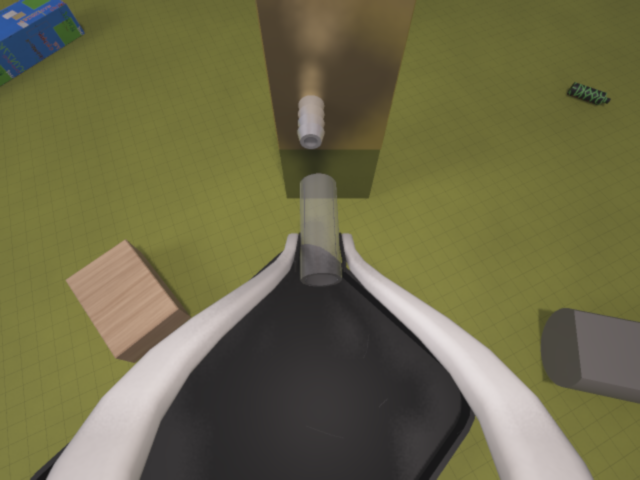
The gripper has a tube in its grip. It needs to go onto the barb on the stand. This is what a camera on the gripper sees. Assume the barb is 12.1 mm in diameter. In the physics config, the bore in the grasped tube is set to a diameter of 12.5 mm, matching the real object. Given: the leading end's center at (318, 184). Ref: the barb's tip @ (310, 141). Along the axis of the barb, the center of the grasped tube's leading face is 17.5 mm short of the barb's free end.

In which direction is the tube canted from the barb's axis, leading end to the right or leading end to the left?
Left
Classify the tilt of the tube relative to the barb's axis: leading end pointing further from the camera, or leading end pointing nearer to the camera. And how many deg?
0.1° nearer
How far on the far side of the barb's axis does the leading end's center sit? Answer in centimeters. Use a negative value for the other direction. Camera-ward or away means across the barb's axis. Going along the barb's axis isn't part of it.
0.7
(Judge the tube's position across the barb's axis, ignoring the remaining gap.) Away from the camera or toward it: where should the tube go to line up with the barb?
Toward it
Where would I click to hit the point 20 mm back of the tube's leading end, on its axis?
(319, 224)
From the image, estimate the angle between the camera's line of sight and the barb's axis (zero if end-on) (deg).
48.1
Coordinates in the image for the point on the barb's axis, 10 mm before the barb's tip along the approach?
(310, 159)
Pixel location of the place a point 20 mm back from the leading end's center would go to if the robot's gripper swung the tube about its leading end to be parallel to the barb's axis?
(317, 224)
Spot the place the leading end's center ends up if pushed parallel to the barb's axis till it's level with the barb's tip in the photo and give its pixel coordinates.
(318, 152)
